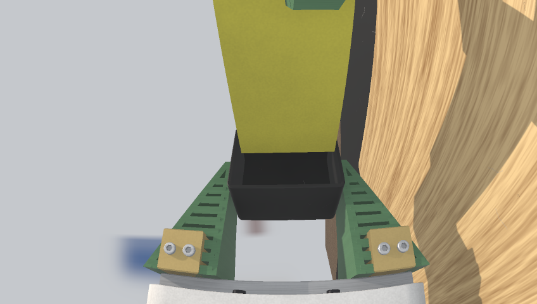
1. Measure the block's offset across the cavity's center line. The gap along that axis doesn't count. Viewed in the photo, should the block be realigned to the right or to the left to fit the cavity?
Left
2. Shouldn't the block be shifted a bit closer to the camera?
Yes
